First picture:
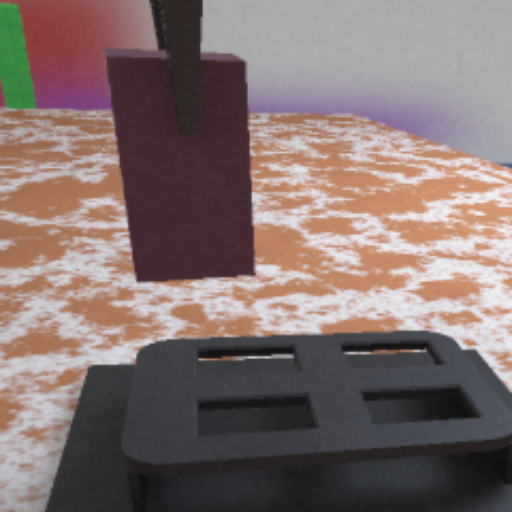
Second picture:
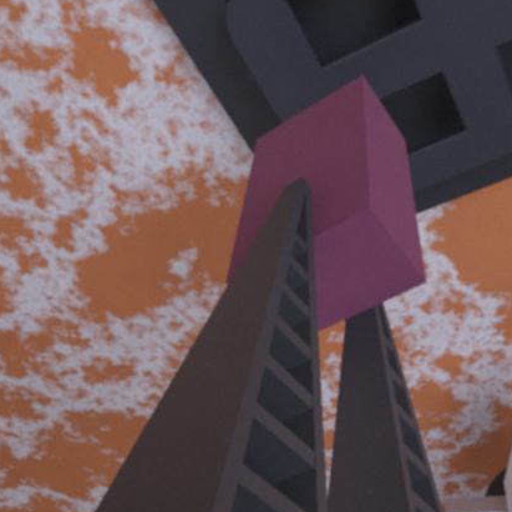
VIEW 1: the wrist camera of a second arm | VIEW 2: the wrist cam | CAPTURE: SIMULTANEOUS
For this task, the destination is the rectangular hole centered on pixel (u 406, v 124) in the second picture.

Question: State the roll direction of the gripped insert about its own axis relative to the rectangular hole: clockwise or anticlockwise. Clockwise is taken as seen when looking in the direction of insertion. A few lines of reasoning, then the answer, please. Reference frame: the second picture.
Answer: Across its leading end, its midline runs from (281, 168) to (384, 108)
Matched to the rectangular hole, that would run from (277, 163) to (388, 114)
So it's rolled about 7° anticlockwise
Answer: anticlockwise

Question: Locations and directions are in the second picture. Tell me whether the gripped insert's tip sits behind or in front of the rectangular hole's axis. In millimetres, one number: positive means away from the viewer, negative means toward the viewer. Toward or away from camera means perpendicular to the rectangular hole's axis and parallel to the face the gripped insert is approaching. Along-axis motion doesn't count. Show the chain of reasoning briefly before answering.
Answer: The second picture: leading end at (331, 139), rectangular hole at (406, 124)
The first picture: leading end at (193, 266), rectangular hole at (255, 413)
Let g be the gap along the axis, d the offset away from the second picture's camera, and s the offset to the right in the second picture
s ≈ -25.1 mm
In the second picture it looks 0.3 mm out along the axis: 0.44 g + 0.89 d + 0.11 s = 0.3
In the first picture it looks 49.2 mm out along the axis: 0.88 g - 0.45 d - 0.15 s = 49.2
Solving: g = 42.6 mm, d = -17.6 mm
Answer: -17.6

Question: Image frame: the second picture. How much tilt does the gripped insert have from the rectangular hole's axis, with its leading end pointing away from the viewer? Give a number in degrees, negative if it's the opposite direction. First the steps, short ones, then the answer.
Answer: If it were straight, the gripped insert would be seen about 27° from end-on
It's seen about 29° from end-on
Its tail end leans 29 - 27 = 2° away from the viewer, so its leading end points toward the viewer
Answer: -2

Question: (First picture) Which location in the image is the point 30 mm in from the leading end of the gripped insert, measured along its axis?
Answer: (184, 173)

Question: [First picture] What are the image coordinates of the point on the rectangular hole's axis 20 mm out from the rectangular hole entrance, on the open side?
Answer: (252, 358)

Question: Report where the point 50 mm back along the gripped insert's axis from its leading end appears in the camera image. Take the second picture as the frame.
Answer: (327, 245)

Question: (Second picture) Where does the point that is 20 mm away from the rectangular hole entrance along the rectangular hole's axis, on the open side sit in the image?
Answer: (410, 150)

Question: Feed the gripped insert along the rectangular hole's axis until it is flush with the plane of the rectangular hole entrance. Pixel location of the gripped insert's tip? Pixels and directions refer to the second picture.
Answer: (334, 82)

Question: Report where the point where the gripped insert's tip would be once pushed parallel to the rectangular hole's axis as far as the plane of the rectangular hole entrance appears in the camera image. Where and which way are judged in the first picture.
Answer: (202, 382)

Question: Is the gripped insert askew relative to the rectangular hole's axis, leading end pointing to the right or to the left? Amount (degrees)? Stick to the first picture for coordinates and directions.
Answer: 0 deg
